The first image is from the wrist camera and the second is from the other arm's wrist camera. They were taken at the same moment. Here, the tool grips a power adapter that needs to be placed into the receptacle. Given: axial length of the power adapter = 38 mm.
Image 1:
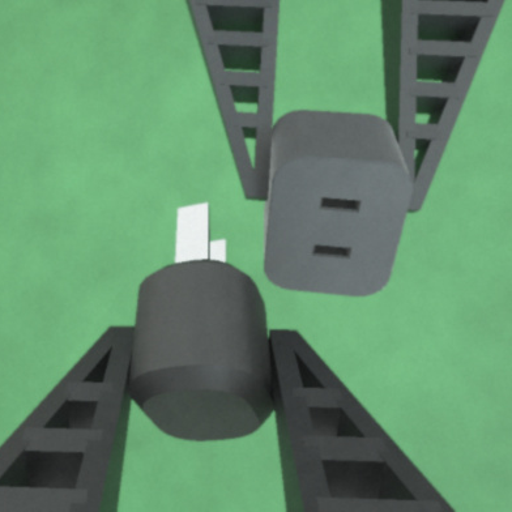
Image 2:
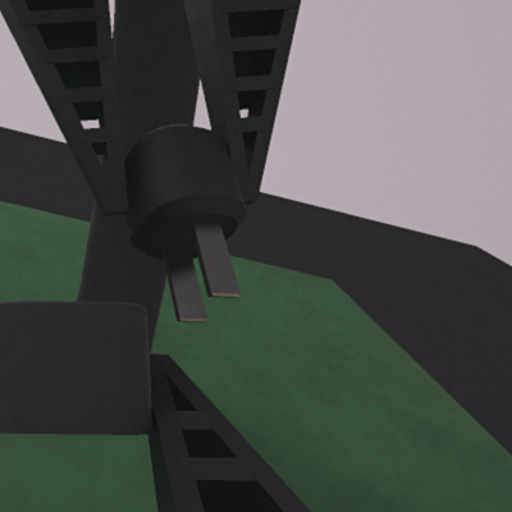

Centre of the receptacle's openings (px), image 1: x=335, y=228
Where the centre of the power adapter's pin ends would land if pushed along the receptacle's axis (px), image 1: x=204, y=220

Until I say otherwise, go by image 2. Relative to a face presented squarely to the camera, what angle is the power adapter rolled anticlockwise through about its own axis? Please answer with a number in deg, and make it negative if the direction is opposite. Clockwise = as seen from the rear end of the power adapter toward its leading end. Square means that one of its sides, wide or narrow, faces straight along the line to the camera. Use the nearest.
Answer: +34.1
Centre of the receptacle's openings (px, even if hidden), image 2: x=66, y=316
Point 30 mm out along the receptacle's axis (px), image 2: x=67, y=173
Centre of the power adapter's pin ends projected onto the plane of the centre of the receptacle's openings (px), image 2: x=208, y=318

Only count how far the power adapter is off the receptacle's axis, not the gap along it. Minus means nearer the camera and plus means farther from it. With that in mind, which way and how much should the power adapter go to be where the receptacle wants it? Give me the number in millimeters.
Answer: -4 mm

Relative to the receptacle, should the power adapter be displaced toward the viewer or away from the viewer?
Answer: Toward the viewer

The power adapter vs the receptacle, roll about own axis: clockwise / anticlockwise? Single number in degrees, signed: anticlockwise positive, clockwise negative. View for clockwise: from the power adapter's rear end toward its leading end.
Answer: +17.9

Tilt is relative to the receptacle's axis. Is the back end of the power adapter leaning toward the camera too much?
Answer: No

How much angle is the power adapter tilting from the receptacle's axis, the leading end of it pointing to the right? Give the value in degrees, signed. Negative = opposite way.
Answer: +6.9

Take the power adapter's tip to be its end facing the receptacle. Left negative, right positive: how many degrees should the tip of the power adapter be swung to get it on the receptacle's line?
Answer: -6.9°

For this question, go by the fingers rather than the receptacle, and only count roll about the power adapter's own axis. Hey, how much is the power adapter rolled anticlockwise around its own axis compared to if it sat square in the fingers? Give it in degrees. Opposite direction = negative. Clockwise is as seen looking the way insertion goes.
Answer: +17.7
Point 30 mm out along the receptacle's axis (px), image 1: x=355, y=350
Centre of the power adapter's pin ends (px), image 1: x=203, y=225
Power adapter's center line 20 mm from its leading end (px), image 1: x=202, y=311
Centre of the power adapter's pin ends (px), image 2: x=208, y=310
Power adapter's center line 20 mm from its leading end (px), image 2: x=185, y=220

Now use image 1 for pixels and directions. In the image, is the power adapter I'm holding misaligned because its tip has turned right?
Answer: No

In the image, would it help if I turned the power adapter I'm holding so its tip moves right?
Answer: Yes
